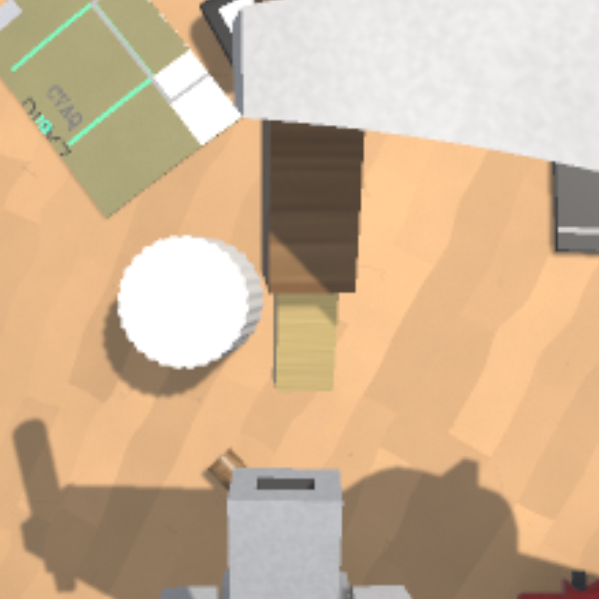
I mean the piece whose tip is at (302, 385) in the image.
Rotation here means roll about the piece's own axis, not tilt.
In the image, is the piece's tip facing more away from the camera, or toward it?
away
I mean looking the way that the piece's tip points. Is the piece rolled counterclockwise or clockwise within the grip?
counterclockwise
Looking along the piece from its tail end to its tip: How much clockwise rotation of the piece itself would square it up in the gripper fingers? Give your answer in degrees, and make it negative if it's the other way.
30.0
